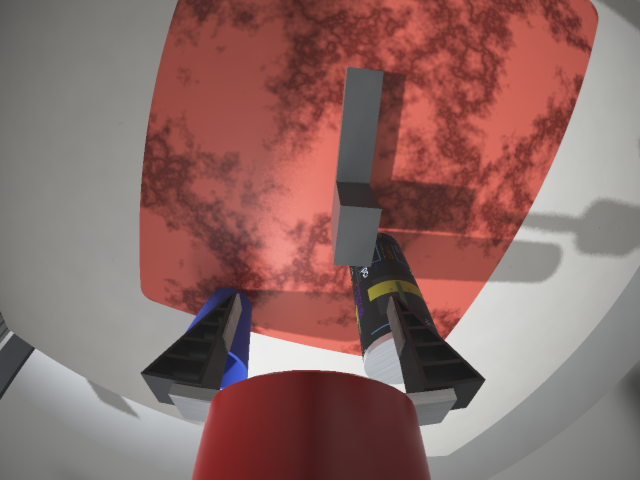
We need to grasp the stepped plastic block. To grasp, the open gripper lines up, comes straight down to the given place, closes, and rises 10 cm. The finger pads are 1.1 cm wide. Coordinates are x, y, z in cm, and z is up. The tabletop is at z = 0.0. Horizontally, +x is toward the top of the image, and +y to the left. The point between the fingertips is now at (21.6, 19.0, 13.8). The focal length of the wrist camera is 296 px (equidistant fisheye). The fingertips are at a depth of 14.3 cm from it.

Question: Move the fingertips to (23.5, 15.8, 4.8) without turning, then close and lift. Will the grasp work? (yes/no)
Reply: yes

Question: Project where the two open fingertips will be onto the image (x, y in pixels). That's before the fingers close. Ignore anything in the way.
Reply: (309, 200) and (408, 204)
